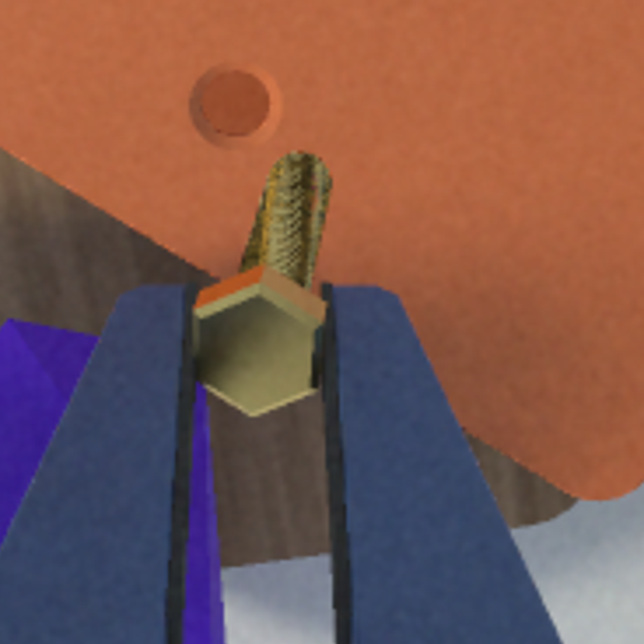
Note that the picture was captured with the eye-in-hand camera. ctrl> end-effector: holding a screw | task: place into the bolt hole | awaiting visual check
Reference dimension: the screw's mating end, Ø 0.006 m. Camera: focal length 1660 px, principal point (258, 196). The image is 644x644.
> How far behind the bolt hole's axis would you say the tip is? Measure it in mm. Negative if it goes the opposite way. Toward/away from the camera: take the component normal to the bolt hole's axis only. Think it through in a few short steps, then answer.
Tip at (300, 180), bolt hole at (235, 106)
Gap along the axis ≈ 26.9 mm
Pushed straight in, it lands at (294, 102)
Its miss has a component of 3.1 px toward the viewer
Scale that way ≈ 8.95 px/mm
Offset = 3.1 / 8.95 = 0.3 mm
So: -0.3
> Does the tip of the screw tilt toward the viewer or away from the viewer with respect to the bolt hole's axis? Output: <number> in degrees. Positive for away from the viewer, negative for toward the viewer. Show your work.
Tip at (300, 180)
30 mm back along its center line: (265, 313)
If it were straight, that would be at (310, 304)
The difference has a component of 9.5 px away from the viewer
At about 12.27 px/mm, that's 9.5 / 12.27 = 0.8 mm
Its rear end leans asin(0.8 / 30) = 2° that way, so its tip points toward the viewer
So: -2
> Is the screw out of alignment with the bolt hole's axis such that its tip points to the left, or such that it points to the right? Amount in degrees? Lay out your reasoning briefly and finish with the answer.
Tip at (300, 180)
30 mm back along its center line: (265, 313)
If it were straight, that would be at (310, 304)
The difference has a component of 44.5 px to the left
At about 13.27 px/mm, that's 44.5 / 13.27 = 3.4 mm
Its rear end leans asin(3.4 / 30) = 7° that way, so its tip points to the right
So: right, 7 deg
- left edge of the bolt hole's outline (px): (201, 106)
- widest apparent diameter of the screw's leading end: 62 px
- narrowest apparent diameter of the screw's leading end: 58 px
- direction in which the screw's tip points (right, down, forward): [0.11, -0.34, 0.93]
